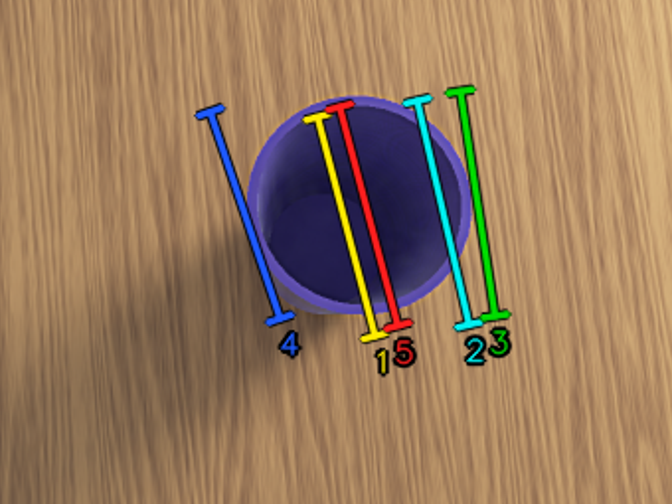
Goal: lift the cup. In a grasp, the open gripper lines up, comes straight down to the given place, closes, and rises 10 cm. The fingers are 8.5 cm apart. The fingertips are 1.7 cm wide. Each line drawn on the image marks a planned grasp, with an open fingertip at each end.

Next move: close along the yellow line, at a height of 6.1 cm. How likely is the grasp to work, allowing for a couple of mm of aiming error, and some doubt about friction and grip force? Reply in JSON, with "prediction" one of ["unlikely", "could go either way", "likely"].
{"prediction": "likely"}
